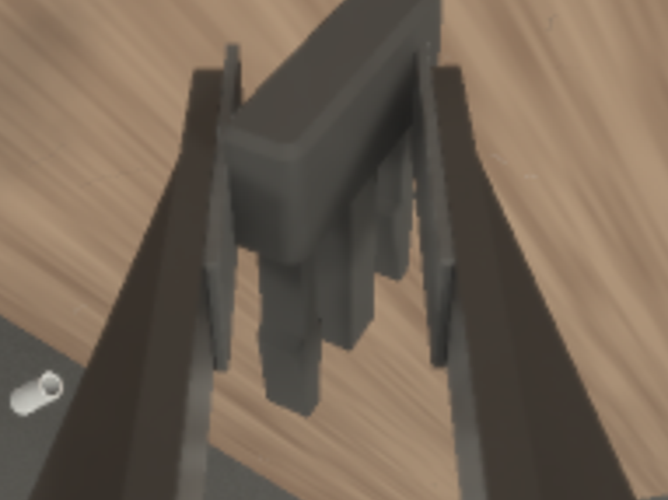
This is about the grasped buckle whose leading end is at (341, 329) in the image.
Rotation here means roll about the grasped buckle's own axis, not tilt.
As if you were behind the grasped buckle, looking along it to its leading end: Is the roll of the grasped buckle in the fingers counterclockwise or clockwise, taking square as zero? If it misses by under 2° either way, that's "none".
Clockwise
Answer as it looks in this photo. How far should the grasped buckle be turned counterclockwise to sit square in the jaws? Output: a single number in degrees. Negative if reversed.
29
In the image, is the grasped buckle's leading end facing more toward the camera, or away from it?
Away
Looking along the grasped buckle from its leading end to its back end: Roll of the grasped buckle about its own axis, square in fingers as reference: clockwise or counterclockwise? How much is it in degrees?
Counterclockwise, 29°
